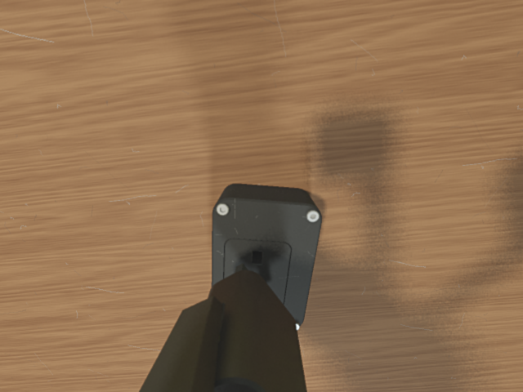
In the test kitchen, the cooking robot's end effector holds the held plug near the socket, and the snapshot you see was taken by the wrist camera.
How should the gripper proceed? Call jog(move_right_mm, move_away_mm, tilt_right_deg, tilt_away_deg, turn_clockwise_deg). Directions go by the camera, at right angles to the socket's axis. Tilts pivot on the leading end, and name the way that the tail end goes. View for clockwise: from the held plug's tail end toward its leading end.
jog(0.0, 0.1, 0, -2, 37)
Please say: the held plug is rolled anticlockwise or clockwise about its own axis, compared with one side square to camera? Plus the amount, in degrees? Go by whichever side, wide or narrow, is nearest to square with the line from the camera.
anticlockwise, 35°
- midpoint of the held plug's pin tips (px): [255, 284]
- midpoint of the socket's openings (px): [255, 275]
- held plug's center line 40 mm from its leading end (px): [251, 371]
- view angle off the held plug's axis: 42°
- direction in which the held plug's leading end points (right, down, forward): [0.01, -0.34, 0.94]
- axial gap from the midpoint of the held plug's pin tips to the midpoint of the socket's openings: 6.5 mm
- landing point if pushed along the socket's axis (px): [255, 275]
